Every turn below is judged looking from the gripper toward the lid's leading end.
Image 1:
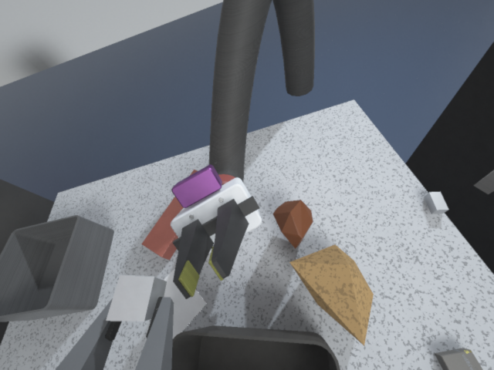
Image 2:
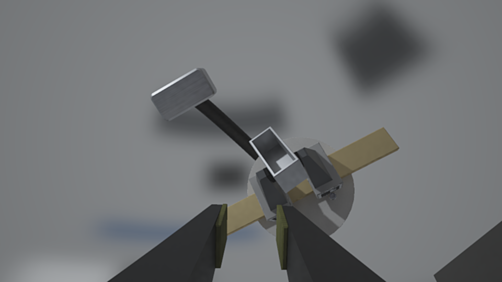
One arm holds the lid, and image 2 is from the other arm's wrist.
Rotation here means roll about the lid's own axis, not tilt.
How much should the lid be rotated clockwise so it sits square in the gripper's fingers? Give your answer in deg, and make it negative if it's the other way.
-9
